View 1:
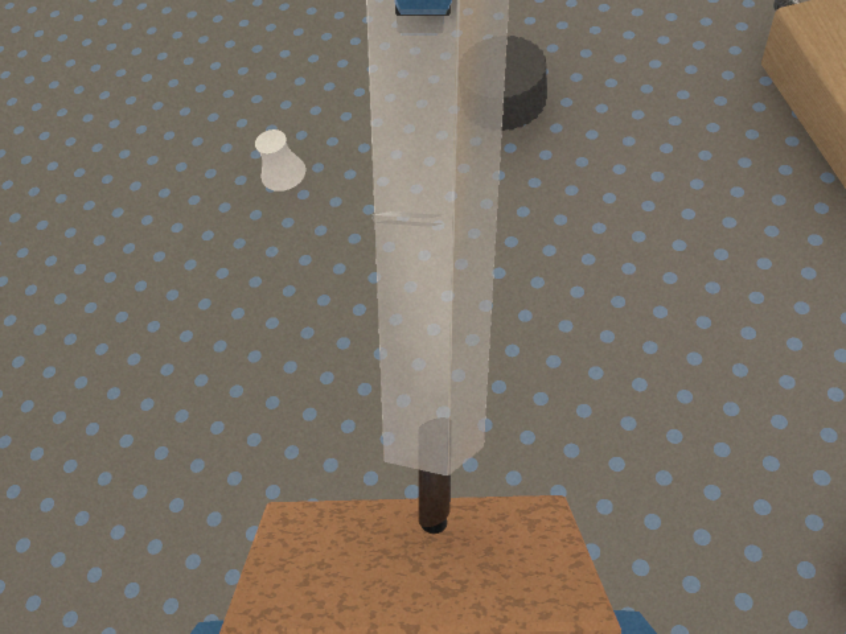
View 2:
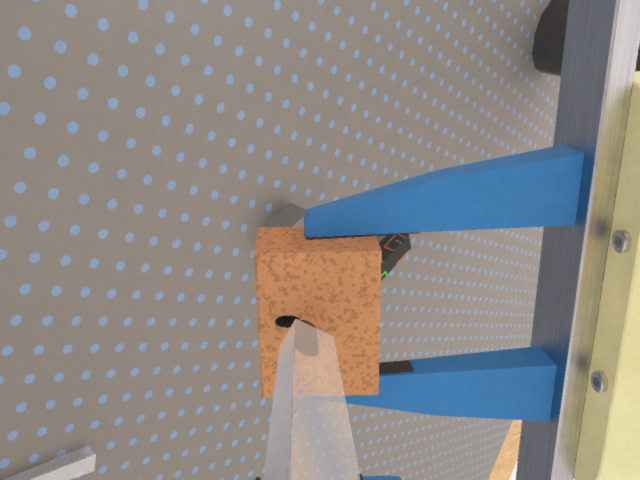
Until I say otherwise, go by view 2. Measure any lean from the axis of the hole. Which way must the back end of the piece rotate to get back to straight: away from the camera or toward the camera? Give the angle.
Away from the camera, 2°
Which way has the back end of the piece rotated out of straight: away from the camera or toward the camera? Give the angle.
Toward the camera, 2°
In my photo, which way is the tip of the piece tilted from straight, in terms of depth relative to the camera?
Away from the camera
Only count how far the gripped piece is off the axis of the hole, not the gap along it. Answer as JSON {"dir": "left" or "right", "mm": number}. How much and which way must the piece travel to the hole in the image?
{"dir": "left", "mm": 3.9}
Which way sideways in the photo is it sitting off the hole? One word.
right
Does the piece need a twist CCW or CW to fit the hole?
It needs a 29° twist CCW.
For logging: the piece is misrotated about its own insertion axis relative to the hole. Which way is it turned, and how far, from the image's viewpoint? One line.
clockwise 29 degrees
